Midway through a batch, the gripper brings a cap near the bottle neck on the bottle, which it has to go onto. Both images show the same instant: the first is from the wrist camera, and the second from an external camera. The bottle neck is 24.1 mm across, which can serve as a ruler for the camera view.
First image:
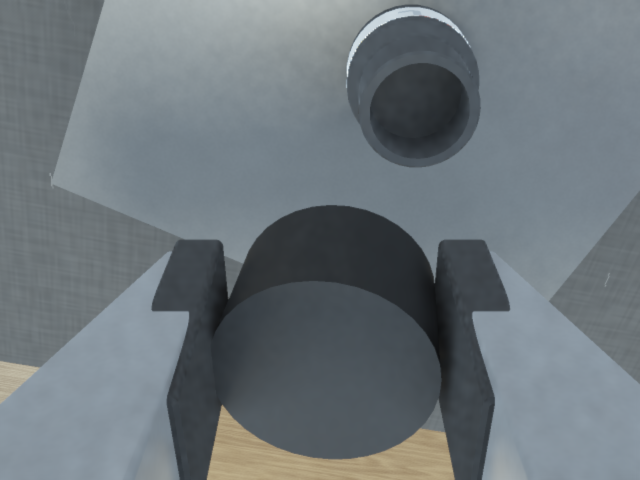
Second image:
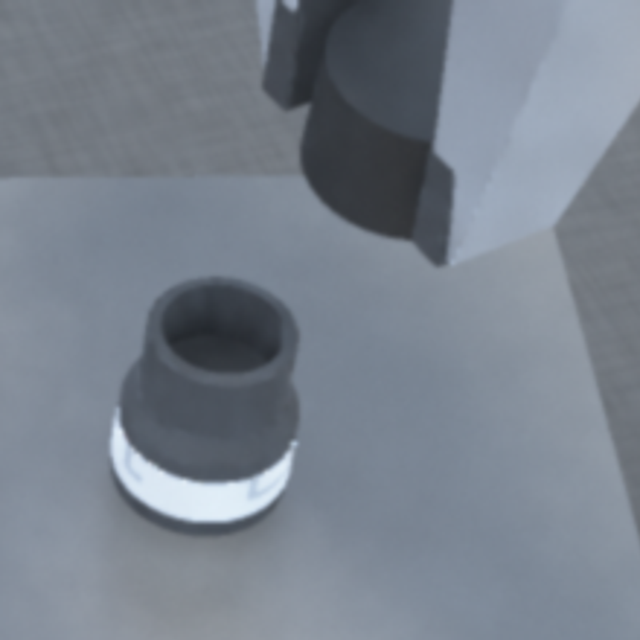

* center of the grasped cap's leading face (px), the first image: (337, 290)
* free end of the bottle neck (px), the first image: (419, 112)
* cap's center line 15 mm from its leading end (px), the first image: (327, 353)
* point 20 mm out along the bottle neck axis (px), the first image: (429, 152)
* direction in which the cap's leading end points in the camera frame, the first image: [0.10, -0.49, 0.86]
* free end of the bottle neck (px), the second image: (223, 328)
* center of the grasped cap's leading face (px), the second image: (401, 165)
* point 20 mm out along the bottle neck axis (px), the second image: (240, 235)
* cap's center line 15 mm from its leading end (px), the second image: (424, 90)
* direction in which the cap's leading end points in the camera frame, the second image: [-0.07, 0.56, 0.83]
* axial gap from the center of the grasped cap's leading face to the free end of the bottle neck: 40.2 mm
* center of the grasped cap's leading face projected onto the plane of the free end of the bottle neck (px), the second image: (356, 360)
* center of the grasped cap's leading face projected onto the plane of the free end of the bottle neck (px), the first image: (341, 179)
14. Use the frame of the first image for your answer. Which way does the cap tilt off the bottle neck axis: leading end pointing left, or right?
right
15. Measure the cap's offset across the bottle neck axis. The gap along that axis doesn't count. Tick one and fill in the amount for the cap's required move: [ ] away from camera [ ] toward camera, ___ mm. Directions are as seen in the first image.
Toward camera, 13.0 mm
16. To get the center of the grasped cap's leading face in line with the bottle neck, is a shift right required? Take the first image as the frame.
yes
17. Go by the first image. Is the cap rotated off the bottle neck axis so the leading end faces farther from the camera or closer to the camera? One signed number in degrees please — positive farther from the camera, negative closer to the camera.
0.6
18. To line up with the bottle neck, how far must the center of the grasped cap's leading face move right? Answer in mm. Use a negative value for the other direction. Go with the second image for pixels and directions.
-21.2
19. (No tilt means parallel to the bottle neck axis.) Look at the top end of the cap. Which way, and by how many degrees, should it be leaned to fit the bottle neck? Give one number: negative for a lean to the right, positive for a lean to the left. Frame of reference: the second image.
+2.6°
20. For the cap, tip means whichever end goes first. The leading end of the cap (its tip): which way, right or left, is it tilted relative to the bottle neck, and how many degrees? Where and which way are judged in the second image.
Left, 2.6°
